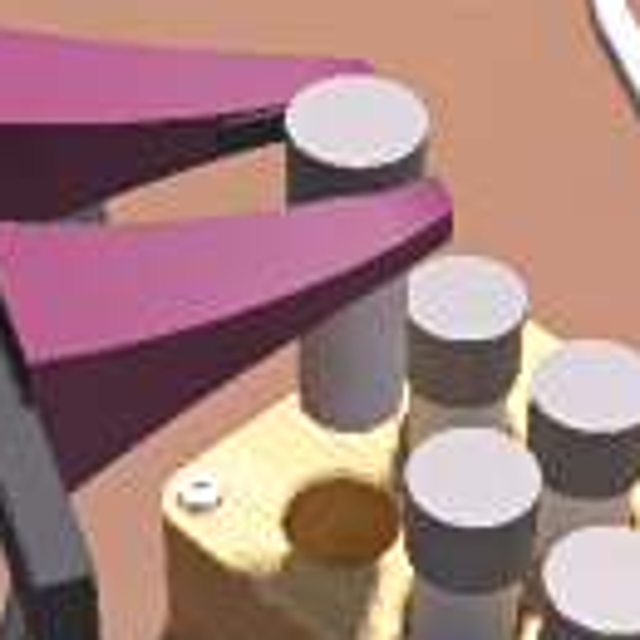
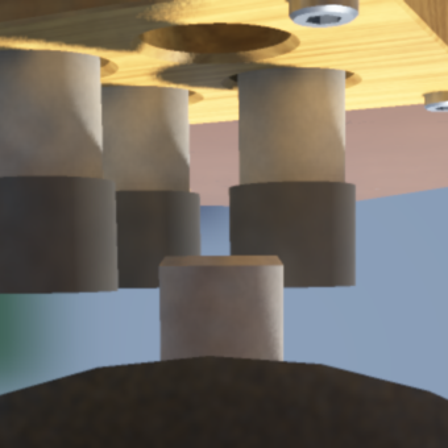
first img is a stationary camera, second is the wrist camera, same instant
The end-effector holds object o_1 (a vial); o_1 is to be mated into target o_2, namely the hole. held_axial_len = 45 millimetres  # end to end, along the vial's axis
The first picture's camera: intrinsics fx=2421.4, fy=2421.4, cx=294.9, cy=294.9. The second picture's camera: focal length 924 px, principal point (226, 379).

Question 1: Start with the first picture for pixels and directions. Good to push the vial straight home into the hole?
Yes. It's lined up and straight, so push it straight in.
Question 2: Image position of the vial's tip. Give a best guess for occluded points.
(349, 399)
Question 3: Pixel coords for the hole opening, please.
(341, 517)
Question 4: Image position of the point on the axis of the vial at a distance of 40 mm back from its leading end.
(356, 154)
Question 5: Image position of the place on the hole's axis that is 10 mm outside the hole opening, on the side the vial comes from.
(342, 465)
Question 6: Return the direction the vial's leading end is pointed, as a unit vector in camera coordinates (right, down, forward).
[0.00, 0.72, 0.69]
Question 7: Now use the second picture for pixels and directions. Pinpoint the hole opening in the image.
(215, 45)
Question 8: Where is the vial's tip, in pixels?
(221, 256)
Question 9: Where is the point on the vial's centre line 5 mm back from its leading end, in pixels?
(221, 303)
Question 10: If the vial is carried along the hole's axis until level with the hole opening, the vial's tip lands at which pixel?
(217, 47)
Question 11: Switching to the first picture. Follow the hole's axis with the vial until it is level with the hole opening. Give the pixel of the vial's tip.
(347, 514)
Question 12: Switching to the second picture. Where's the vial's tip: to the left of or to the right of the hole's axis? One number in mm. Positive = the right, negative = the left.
0
